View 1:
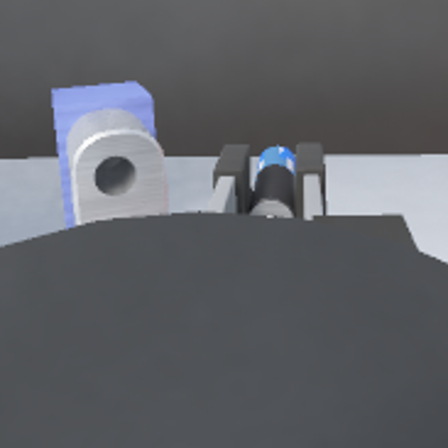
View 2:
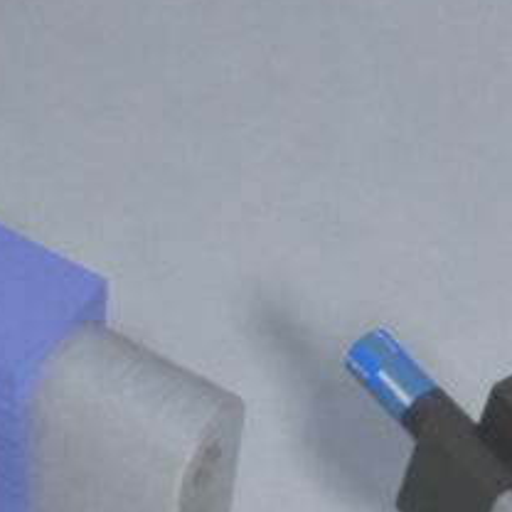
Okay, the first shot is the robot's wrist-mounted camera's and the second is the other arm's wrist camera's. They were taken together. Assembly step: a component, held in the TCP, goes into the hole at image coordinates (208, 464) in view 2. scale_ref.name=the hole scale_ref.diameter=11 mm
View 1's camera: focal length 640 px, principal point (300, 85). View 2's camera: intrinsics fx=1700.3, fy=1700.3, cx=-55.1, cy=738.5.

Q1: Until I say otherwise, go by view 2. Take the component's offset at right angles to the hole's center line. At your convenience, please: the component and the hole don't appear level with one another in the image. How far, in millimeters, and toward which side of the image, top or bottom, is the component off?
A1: Toward the top, 33 mm

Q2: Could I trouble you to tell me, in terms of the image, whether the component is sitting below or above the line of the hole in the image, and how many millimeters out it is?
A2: Above, 33 mm

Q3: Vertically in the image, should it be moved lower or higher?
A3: Lower

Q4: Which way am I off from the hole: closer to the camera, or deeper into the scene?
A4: Deeper into the scene.

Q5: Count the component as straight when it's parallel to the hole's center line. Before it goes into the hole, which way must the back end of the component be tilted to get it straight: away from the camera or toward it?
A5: The back end must be tilted 13° away from the camera.

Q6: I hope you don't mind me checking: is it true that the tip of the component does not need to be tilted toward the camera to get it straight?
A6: No

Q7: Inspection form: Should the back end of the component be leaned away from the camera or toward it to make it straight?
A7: The back end should be leaned 13° away from the camera.

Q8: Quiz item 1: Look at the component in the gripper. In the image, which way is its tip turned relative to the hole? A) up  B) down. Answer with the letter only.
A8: A

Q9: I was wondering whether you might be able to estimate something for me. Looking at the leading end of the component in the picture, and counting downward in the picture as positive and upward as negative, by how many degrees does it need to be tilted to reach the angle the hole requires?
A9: +17°
